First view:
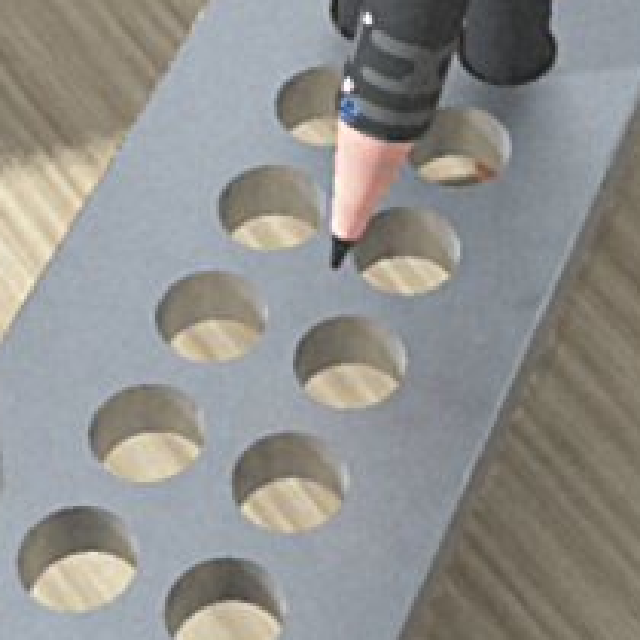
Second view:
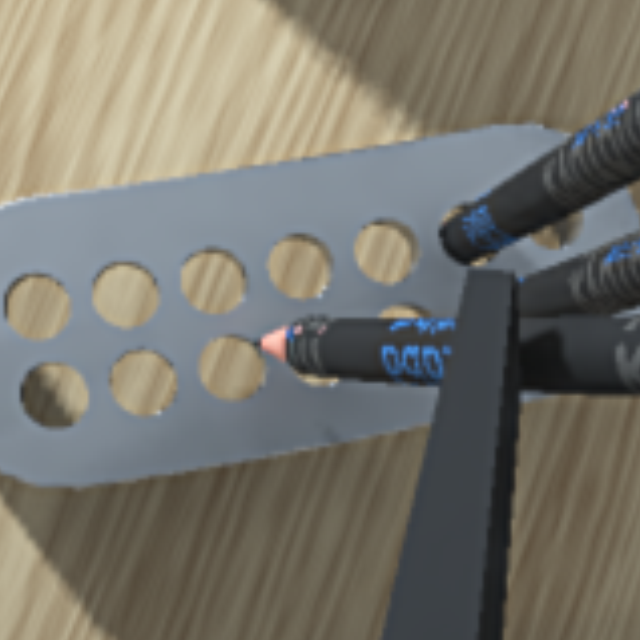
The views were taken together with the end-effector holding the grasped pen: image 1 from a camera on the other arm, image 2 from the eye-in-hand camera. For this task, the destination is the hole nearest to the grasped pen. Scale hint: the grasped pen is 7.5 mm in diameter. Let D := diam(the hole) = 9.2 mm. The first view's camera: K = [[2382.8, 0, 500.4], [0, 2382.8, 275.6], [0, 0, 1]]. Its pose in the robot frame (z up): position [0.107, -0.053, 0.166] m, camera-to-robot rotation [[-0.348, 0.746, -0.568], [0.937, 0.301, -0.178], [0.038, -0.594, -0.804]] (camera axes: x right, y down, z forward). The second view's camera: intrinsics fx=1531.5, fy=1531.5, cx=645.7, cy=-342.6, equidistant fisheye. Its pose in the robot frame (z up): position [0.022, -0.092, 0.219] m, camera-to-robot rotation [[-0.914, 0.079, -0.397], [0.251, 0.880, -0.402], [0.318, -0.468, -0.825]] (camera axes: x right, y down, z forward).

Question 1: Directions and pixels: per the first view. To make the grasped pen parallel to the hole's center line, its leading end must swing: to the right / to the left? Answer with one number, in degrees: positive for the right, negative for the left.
15
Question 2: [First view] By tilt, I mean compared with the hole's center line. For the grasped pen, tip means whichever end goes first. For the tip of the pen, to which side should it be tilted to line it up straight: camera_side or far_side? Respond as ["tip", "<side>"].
["tip", "far_side"]
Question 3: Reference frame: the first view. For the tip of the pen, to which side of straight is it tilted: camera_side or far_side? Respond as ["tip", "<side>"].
["tip", "camera_side"]
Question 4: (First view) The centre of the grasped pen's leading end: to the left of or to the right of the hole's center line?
Left
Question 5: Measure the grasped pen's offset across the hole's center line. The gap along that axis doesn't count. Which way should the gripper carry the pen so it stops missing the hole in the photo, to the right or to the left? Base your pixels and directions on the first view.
It should carry it to the right.
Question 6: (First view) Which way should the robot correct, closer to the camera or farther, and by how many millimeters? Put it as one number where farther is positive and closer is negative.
-4.1 mm
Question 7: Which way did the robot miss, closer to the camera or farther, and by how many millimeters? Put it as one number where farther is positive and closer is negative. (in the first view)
+4.1 mm
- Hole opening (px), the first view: (349, 361)
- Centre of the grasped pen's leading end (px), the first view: (334, 267)
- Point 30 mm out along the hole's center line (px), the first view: (344, 122)
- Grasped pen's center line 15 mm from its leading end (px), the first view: (381, 116)
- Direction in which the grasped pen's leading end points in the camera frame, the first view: [-0.28, 0.76, 0.59]
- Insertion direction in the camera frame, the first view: [-0.04, 0.59, 0.80]
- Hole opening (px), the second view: (232, 368)
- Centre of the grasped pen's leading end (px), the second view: (257, 343)
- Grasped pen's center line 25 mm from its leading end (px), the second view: (348, 348)
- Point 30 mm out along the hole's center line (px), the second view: (249, 359)
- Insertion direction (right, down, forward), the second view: [-0.32, 0.47, 0.82]
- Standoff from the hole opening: 7.3 mm
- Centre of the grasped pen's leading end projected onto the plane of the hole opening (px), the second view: (252, 345)
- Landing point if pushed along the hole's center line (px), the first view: (336, 320)
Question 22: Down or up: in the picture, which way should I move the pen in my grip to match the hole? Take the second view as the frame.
down
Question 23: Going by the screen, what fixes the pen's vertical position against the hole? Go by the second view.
Bring it lower
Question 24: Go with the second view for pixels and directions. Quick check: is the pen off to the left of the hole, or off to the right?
It's off to the right.
